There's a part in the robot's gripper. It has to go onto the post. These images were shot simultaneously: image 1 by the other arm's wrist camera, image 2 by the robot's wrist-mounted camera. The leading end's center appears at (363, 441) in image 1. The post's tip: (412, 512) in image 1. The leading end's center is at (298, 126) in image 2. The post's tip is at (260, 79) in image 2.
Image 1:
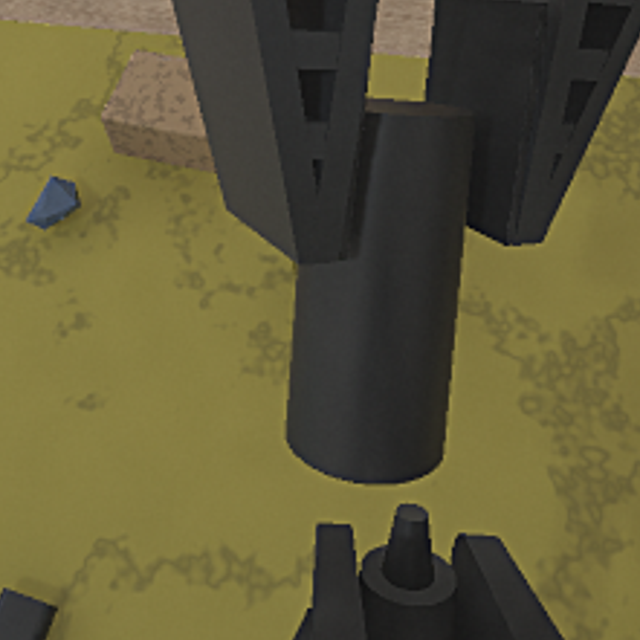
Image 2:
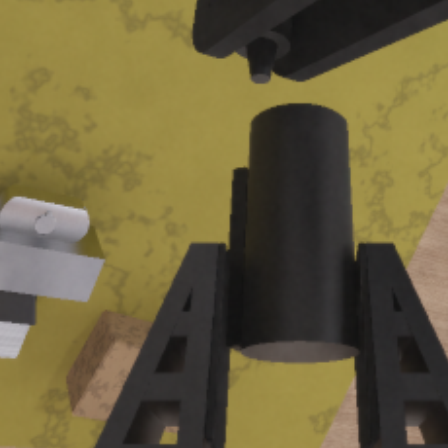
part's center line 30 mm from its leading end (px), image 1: (387, 151)
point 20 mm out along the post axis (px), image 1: (423, 328)
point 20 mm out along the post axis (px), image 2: (257, 190)
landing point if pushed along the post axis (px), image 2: (298, 80)
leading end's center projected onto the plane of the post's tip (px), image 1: (358, 524)
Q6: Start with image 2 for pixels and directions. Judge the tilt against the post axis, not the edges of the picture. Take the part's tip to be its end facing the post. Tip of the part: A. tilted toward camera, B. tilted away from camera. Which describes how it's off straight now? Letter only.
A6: B
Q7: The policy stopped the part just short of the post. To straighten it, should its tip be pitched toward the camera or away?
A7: Its tip should be pitched toward the camera.
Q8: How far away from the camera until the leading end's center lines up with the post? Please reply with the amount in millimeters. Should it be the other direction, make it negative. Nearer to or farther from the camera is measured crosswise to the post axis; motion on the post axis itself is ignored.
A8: 0
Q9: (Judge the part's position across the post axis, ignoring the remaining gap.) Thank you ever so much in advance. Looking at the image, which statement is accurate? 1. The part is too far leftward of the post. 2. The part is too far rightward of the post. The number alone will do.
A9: 2
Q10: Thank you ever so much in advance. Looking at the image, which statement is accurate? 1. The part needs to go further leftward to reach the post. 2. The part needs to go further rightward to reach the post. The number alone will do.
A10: 1
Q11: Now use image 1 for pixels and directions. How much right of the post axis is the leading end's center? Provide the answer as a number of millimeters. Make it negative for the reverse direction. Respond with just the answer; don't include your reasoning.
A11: -5
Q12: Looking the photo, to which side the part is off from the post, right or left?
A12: Left
